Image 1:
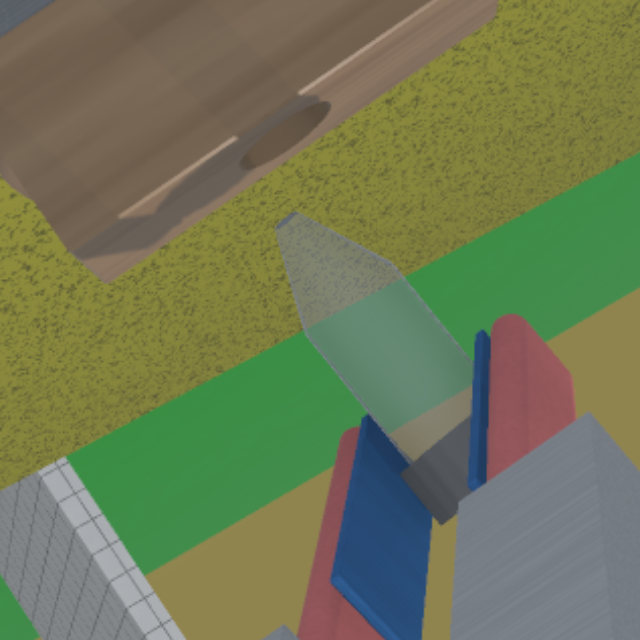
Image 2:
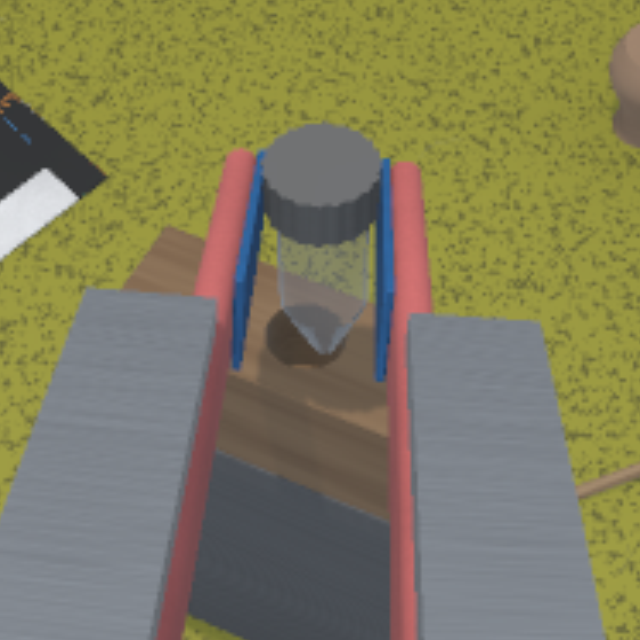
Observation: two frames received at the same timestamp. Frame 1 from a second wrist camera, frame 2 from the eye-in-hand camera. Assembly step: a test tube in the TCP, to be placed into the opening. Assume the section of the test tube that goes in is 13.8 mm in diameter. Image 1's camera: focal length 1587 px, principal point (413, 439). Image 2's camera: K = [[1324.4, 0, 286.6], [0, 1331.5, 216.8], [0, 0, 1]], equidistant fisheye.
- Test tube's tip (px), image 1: (285, 220)
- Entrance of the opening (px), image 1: (285, 136)
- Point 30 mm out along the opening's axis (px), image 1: (419, 327)
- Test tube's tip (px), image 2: (324, 345)
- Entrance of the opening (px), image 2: (305, 335)
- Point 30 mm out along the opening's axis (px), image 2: (313, 218)
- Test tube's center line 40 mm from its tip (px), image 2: (321, 168)
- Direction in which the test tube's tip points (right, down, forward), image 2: [0.03, 0.69, 0.72]
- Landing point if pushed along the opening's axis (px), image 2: (321, 383)
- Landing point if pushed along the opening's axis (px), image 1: (236, 150)
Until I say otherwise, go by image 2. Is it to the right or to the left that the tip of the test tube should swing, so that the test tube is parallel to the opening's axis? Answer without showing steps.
Left
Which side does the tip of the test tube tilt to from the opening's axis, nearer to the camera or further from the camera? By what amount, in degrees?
Nearer, 1°
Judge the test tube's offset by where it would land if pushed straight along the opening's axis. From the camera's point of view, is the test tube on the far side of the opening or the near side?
The near side
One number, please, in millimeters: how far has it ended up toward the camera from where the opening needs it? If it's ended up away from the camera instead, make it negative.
+9.9 mm
